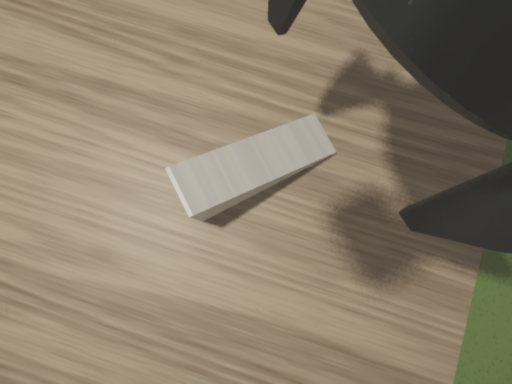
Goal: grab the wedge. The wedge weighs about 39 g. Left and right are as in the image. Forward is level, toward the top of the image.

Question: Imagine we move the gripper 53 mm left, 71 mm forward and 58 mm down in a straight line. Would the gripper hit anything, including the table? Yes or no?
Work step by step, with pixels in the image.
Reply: Path of the gripper's tip: (339, 118) to (211, 33)
Height above the table: 77 mm to 19 mm
Nothing is in the way.
Answer: No
